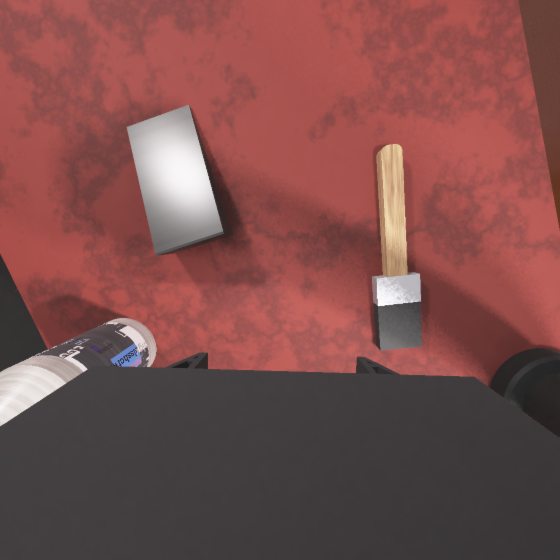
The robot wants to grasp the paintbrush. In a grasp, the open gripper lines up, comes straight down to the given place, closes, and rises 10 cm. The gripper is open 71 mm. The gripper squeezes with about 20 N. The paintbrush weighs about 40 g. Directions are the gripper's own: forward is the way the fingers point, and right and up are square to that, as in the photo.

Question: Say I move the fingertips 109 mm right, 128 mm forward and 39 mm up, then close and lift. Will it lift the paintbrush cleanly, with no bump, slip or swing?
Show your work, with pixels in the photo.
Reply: Open fingertips: (362, 266) and (437, 268)
Their height above the table: 5 mm
Way in: clear.
The fingers overlap it by 8 mm from their tips.
Width at the pads: 30 mm
Once gripped, the pads press on it about 5° from head-on.
Weight: about 40 g
Center of mass: (394, 269), 3 mm horizontally from the middle of where it's gripped
The pads can hold that.
Answer: Yes.

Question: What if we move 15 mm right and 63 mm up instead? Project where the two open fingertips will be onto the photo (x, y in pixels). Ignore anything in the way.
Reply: (239, 236) and (399, 239)

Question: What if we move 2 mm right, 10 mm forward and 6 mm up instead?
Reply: (218, 346) and (355, 350)

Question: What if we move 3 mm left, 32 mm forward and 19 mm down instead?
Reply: (219, 371) and (334, 375)

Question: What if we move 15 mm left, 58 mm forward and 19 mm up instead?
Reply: (210, 301) and (312, 304)

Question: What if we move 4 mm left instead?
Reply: (200, 367) and (348, 371)

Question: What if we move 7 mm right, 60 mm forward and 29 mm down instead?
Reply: (243, 364) and (340, 367)

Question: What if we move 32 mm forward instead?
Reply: (223, 341) and (341, 345)

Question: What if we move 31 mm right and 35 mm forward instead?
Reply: (275, 341) and (390, 344)
